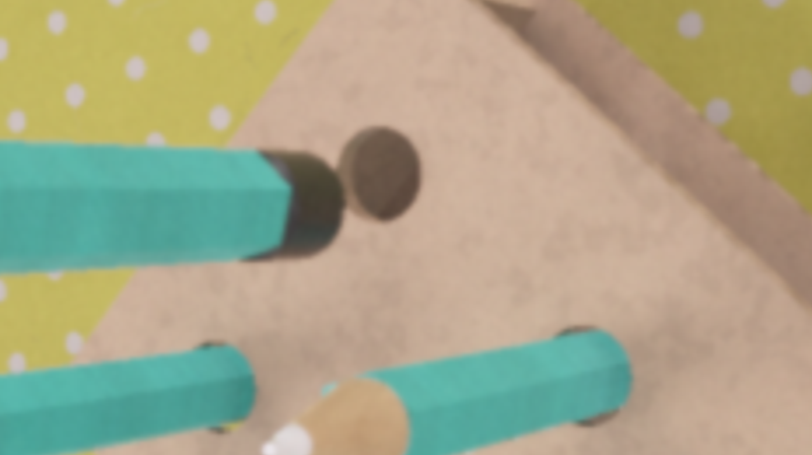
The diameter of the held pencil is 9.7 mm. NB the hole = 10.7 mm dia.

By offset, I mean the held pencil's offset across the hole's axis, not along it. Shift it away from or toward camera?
Away
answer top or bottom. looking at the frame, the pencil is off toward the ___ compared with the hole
bottom
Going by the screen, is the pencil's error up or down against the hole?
The error is down on the screen.
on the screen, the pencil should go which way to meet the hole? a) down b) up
b
